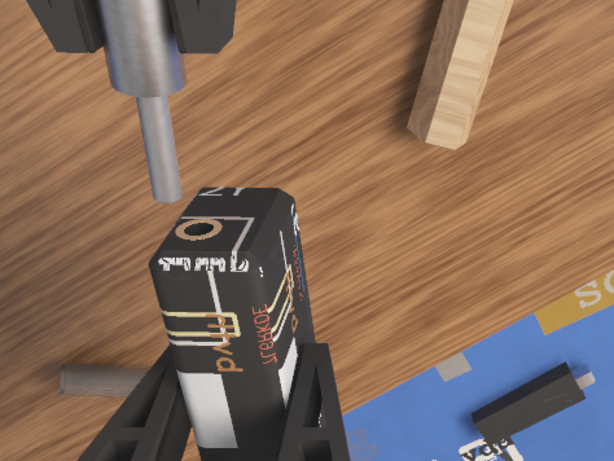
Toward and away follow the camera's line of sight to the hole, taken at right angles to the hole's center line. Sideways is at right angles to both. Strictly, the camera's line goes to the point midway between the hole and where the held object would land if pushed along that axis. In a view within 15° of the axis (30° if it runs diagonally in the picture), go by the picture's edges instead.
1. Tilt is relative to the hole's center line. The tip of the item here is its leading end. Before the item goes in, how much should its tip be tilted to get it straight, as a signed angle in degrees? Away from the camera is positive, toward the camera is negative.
-9°
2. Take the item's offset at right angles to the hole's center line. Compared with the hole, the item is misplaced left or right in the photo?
Left
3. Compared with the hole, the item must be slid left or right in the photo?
Right
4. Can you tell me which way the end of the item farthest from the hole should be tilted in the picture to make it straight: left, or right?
Left
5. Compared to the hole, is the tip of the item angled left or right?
Left.
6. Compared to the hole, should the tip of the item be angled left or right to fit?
Right.
